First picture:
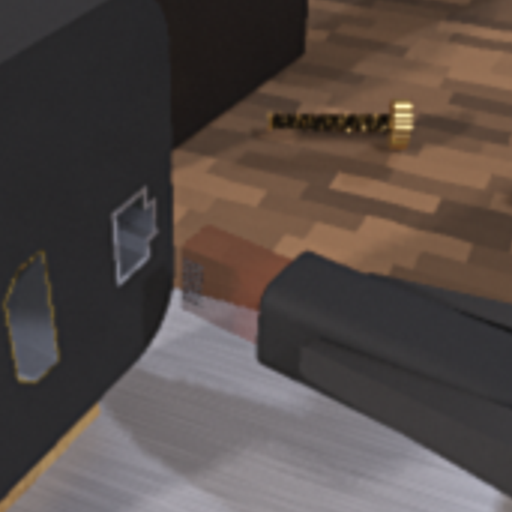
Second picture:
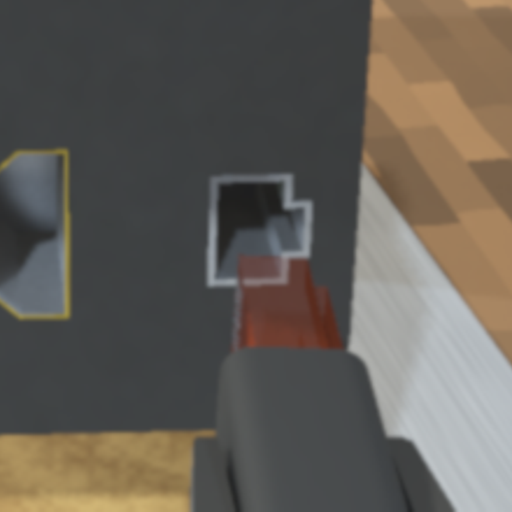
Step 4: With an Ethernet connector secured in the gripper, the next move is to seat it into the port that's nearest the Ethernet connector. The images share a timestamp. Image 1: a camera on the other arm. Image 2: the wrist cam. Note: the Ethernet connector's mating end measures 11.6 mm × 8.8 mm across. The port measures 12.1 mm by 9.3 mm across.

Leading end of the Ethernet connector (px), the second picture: (268, 304)
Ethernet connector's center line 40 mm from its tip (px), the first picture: (451, 382)
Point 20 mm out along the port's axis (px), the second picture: (286, 355)
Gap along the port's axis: 11 mm
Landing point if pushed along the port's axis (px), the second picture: (249, 238)
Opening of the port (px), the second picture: (249, 230)
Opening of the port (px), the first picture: (131, 236)
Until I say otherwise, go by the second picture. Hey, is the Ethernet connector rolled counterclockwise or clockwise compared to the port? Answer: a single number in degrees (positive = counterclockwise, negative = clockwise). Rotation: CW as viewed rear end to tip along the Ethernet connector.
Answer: -1.6
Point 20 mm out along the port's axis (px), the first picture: (246, 281)
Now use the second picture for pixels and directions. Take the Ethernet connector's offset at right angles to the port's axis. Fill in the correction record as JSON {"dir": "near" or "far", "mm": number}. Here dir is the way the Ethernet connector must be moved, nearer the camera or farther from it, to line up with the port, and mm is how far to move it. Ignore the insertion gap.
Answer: {"dir": "near", "mm": 1}
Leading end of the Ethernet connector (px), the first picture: (193, 266)
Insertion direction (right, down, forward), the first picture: [-0.83, -0.34, 0.45]
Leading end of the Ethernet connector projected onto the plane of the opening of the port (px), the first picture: (131, 242)
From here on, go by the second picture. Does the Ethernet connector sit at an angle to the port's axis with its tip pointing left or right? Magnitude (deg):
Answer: Right, 3.1 deg
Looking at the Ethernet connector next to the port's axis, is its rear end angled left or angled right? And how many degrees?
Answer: Left, 3.1 deg
